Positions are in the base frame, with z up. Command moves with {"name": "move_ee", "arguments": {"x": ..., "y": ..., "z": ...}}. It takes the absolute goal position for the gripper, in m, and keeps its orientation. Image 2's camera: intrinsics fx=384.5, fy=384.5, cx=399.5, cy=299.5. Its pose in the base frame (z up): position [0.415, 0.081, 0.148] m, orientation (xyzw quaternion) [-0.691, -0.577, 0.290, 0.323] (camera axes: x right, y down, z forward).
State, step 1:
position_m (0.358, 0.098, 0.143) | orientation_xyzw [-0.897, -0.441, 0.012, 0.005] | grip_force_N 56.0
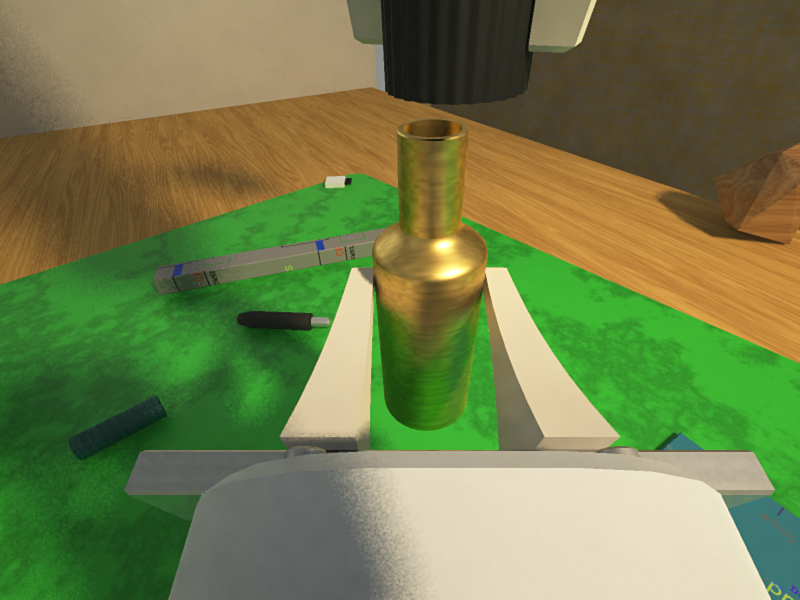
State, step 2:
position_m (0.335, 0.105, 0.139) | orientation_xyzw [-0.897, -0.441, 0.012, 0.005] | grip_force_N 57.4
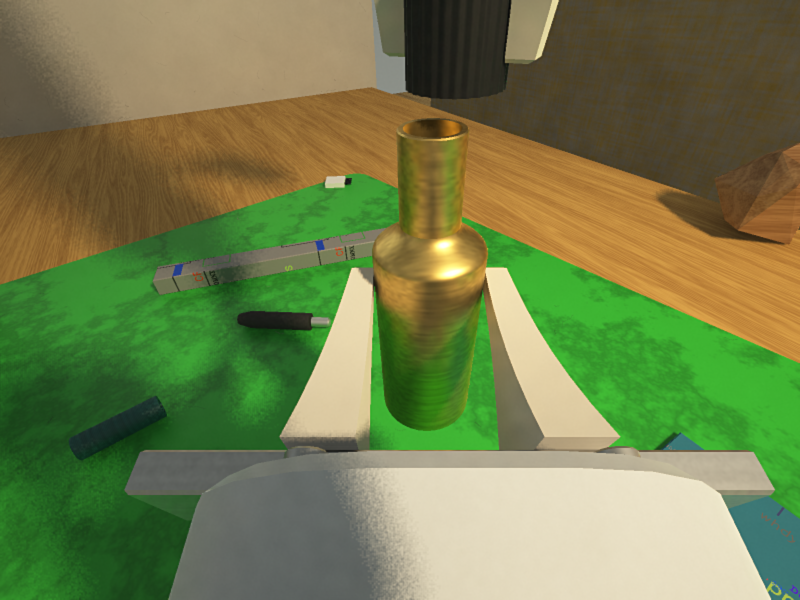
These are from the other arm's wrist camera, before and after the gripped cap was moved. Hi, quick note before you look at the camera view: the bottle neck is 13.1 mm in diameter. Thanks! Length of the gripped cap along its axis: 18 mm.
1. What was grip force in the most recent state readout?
57.4 N
